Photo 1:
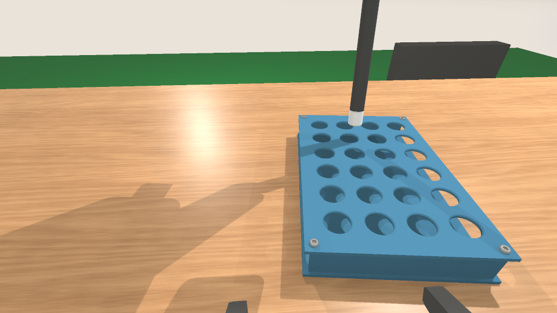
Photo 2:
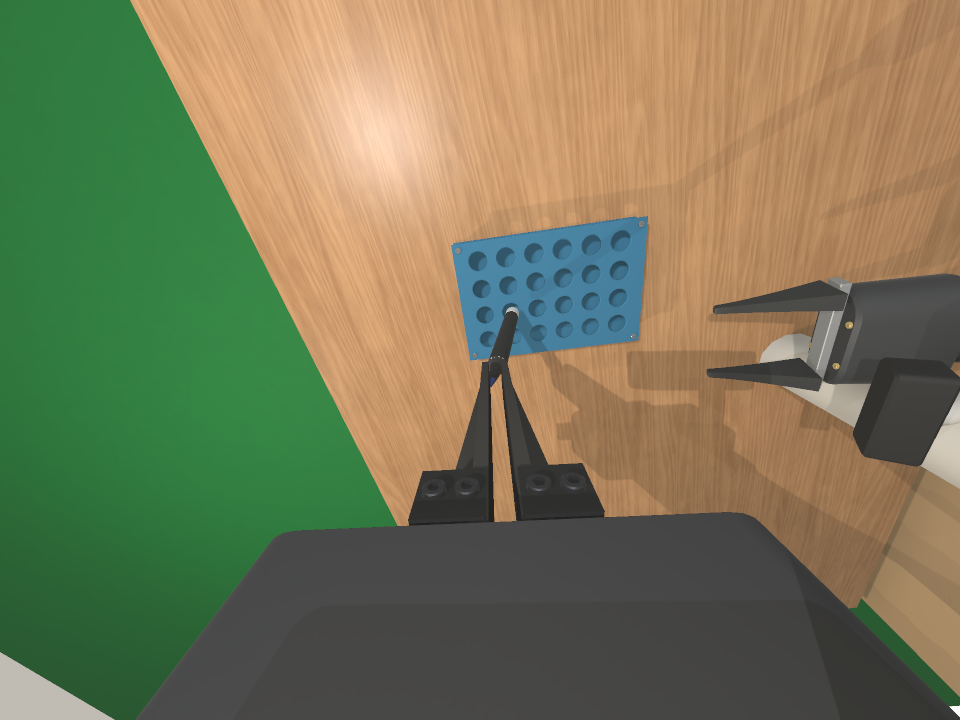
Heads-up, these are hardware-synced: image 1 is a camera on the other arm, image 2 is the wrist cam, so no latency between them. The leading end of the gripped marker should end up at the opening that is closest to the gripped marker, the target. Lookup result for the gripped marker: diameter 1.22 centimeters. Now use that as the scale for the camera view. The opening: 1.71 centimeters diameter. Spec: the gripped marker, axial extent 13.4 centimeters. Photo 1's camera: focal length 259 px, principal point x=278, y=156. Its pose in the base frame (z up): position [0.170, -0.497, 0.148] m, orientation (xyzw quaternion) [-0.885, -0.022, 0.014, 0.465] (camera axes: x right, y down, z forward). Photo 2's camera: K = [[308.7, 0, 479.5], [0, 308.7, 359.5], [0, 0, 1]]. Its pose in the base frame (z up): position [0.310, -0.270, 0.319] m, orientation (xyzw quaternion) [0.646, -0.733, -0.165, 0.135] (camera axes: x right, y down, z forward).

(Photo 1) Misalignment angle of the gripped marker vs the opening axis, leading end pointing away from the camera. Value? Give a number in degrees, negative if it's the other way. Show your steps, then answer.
If it were straight, the gripped marker would be seen about 64° from end-on
It's seen about 73° from end-on
Its rear end leans 73 - 64 = 9° away from the camera, so its leading end points towards the camera
So: -9
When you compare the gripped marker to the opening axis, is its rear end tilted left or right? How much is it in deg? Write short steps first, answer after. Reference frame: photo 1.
Leading end at x=354, y=124
50 mm back along its center line: x=362, y=66
If it were straight, that would be at x=365, y=68
The difference has a component of 3.0 px left
At about 1.29 px/mm, that's 3.0 / 1.29 = 2.3 mm
Its rear end leans asin(2.3 / 50) = 3° that way, so its leading end points right
So: 3° left
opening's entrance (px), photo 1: x=349, y=137
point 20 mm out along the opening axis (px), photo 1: x=352, y=118
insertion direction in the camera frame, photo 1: [0.00, 0.82, 0.57]
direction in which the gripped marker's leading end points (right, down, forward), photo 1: [0.00, 0.91, 0.42]
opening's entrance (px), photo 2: x=511, y=311
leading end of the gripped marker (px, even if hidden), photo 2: x=512, y=313
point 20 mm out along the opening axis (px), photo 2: x=513, y=317
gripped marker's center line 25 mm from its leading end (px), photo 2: x=510, y=321
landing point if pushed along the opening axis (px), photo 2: x=511, y=309
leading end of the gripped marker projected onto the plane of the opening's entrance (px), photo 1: x=352, y=138
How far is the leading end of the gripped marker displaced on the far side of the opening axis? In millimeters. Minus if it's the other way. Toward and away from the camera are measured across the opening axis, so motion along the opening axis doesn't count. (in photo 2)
-2.8
